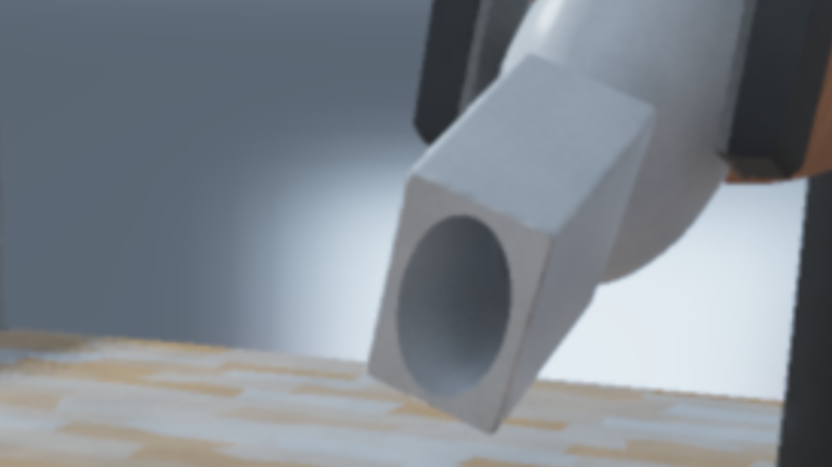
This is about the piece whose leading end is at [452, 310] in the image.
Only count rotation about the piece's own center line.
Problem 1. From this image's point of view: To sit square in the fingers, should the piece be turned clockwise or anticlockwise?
anticlockwise
